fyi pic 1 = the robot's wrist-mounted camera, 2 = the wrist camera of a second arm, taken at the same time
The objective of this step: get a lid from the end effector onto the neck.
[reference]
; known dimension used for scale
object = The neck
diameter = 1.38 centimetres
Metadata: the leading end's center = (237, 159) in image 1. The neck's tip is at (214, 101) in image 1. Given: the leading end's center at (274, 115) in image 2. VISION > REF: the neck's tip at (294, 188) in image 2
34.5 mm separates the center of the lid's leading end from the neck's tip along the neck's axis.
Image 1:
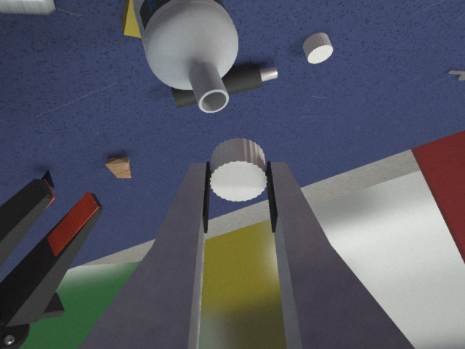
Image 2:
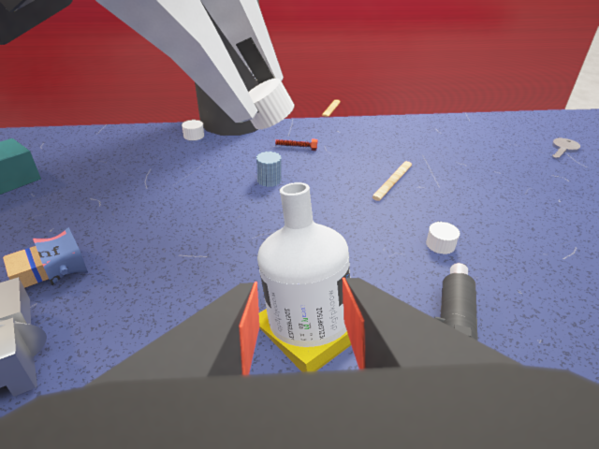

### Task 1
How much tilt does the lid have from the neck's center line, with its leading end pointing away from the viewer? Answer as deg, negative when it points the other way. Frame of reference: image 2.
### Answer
7

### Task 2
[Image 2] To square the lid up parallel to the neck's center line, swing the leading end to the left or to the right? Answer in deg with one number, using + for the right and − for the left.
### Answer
-22
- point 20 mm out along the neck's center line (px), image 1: (227, 136)
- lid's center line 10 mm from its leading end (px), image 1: (238, 178)
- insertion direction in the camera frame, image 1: [-0.31, -0.81, 0.49]
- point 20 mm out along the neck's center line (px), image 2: (289, 147)
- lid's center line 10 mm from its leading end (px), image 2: (262, 96)
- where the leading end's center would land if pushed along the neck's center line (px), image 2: (284, 188)
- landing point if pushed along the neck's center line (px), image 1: (211, 93)

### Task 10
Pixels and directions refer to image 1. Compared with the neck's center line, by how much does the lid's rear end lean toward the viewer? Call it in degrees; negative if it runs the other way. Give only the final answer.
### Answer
20

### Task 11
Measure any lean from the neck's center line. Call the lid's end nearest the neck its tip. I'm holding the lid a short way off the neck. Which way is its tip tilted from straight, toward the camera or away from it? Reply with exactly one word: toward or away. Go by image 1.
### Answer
away
